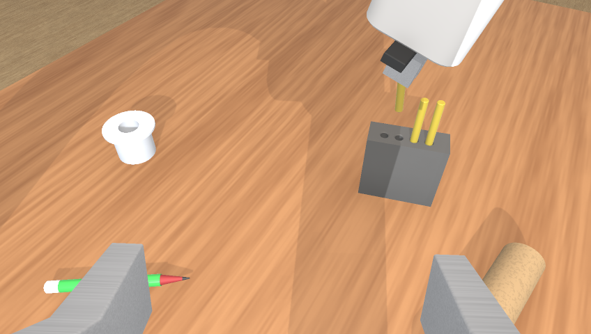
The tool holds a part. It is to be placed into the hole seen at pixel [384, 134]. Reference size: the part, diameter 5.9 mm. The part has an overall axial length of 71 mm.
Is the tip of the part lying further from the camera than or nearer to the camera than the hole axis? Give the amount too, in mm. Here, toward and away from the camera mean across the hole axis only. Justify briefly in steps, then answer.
Tip at [398, 110], hole at [384, 134]
Gap along the axis ≈ 27.3 mm
Pushed straight in, it lands at [392, 137]
Its miss has a component of 1.5 px nearer to the camera
Scale that way ≈ 0.82 px/mm
Offset = 1.5 / 0.82 = 1.8 mm
So: 1.8 mm nearer

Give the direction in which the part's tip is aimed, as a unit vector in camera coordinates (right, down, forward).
[0.09, 0.70, 0.71]

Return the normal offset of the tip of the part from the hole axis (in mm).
6.9
